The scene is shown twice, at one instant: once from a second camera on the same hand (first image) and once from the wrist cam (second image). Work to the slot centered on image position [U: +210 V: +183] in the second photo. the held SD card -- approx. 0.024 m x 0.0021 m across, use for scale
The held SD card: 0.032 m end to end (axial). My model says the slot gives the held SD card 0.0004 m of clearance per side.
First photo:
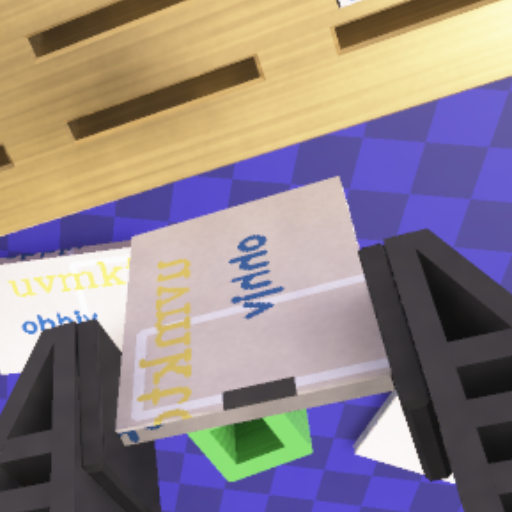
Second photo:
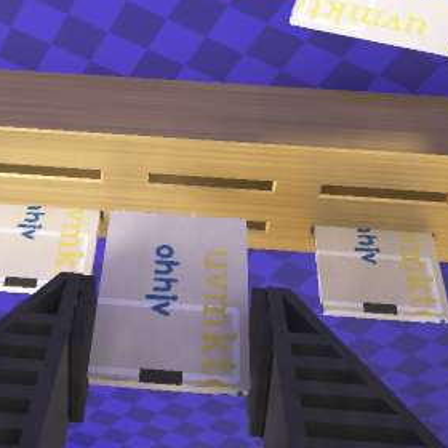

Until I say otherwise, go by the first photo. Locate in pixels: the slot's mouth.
[160, 102]
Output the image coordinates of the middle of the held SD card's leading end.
[233, 214]
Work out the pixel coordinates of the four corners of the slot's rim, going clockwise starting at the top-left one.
[66, 124], [253, 57], [260, 78], [75, 142]
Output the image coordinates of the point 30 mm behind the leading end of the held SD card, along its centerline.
[248, 396]
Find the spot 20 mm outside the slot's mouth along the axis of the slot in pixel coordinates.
[156, 182]
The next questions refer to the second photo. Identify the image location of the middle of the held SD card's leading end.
[178, 217]
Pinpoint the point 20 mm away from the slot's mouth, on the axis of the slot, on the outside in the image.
[208, 267]
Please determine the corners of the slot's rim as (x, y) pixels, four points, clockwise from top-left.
[148, 174], [273, 183], [271, 192], [148, 184]
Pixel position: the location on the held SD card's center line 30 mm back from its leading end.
[168, 374]
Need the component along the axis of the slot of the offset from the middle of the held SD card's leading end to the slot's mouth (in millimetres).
16.4 mm
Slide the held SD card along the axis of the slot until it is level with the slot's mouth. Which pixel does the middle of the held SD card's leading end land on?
[182, 150]
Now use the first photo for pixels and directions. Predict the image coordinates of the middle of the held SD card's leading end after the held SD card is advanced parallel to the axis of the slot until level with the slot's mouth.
[228, 145]
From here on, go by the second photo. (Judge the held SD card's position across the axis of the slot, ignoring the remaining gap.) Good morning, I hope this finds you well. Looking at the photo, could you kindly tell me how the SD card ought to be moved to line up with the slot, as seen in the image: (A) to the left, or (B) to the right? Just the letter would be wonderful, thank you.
B
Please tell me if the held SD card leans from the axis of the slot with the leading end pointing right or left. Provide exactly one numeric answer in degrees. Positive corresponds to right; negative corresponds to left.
0
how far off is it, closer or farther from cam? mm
closer, 9.0 mm
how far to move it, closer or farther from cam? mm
farther, 9.0 mm
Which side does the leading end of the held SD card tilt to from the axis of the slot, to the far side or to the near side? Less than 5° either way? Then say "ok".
ok
